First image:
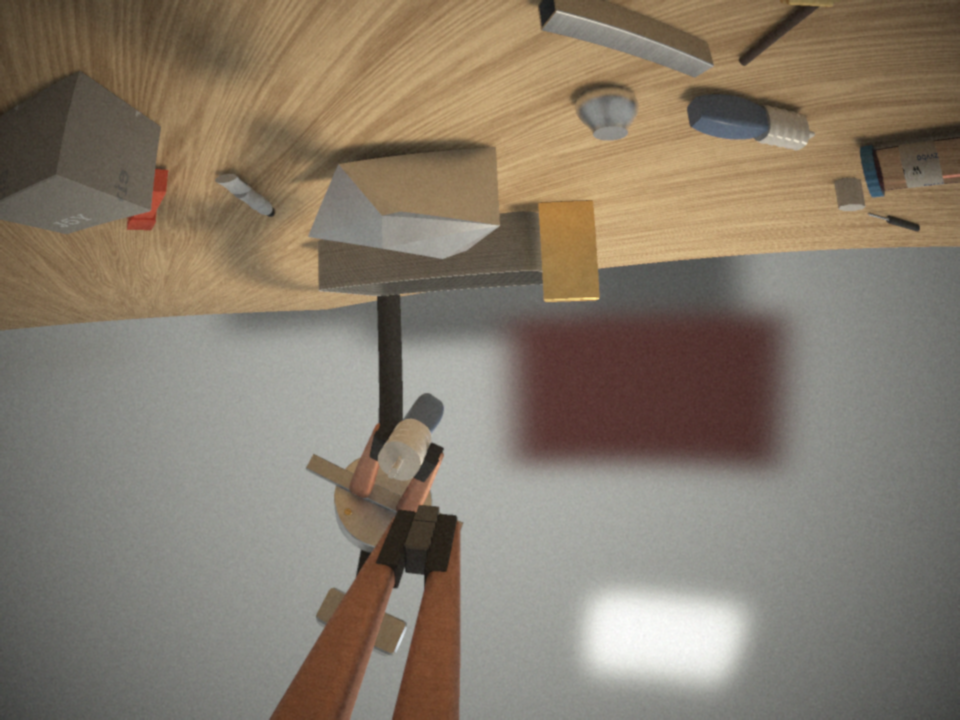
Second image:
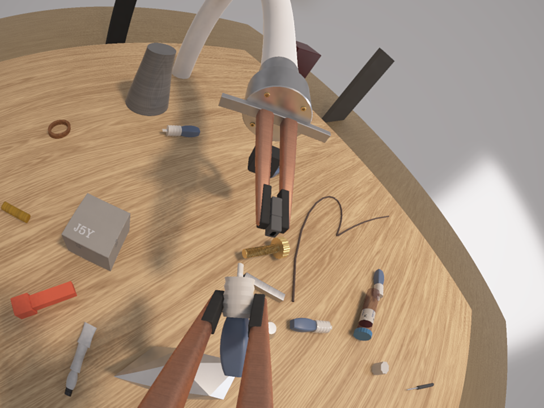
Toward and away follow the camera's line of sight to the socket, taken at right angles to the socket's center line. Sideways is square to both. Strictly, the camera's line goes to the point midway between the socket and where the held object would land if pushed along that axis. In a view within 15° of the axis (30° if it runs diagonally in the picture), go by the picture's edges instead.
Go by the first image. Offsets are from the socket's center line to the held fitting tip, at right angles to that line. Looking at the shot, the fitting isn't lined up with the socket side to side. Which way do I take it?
Right

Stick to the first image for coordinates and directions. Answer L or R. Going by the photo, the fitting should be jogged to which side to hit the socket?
R

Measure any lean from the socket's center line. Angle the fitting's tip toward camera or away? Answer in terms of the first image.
toward

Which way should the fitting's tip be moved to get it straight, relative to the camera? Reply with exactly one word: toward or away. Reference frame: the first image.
toward
